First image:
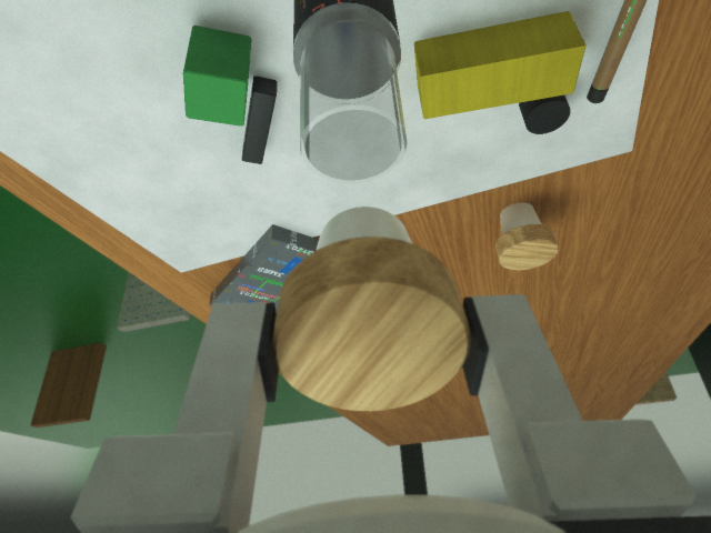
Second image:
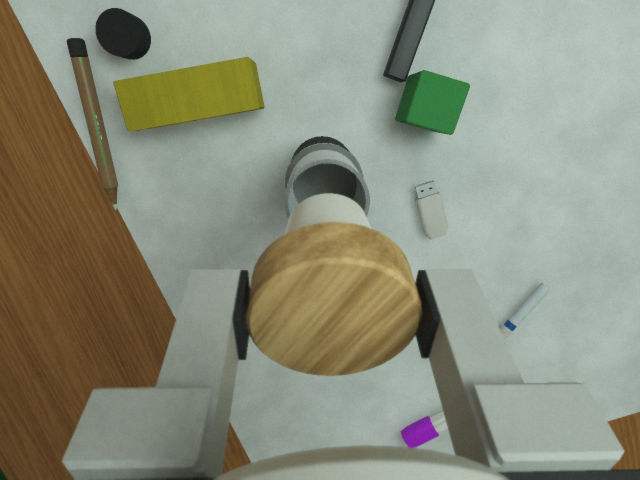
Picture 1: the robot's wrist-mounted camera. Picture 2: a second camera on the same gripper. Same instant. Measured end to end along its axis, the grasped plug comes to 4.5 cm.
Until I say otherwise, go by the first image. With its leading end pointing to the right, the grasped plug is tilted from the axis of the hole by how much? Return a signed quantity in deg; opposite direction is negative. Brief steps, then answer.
Leading end at (363, 245)
30 mm back along its center line: (368, 311)
If it were straight, that would be at (370, 334)
The difference has a component of 0.2 px to the left
At about 3.68 px/mm, that's 0.2 / 3.68 = 0.1 mm
Its tail end leans asin(0.1 / 30) = 0° that way
=> 0

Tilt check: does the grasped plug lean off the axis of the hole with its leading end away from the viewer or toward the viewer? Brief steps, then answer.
If it were straight, the grasped plug would be seen about 57° from end-on
It's seen about 36° from end-on
Its tail end leans 57 - 36 = 21° toward the viewer, so its leading end points away from the viewer
=> away

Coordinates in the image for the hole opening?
(353, 148)

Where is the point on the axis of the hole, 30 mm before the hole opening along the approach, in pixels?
(358, 215)

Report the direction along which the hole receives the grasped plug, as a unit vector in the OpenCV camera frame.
[-0.05, -0.86, 0.51]

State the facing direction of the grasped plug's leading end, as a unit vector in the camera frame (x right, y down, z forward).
[-0.03, -0.62, 0.78]

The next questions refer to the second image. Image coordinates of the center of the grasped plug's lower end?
(327, 227)

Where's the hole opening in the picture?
(327, 202)

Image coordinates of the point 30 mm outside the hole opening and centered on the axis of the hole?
(329, 219)

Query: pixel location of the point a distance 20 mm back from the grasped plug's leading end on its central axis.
(330, 265)

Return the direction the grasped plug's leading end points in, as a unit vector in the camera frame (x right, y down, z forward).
[-0.03, -0.62, 0.78]

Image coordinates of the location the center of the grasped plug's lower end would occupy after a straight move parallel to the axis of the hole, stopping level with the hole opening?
(324, 202)

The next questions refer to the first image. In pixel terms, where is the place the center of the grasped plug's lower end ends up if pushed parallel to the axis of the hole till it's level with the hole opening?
(356, 147)
